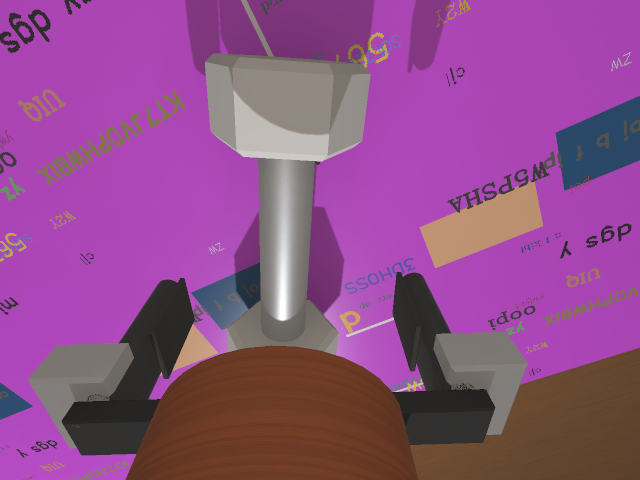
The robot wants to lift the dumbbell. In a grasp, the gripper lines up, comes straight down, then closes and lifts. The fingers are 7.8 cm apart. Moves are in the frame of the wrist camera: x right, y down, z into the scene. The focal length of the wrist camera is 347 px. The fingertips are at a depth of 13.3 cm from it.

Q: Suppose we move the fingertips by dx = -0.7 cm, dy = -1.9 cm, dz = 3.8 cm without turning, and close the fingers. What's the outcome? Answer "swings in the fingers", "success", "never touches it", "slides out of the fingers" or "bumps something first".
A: success

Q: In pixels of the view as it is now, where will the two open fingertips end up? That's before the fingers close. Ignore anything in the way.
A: (204, 247) and (362, 243)

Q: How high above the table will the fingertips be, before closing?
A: 2.4 cm
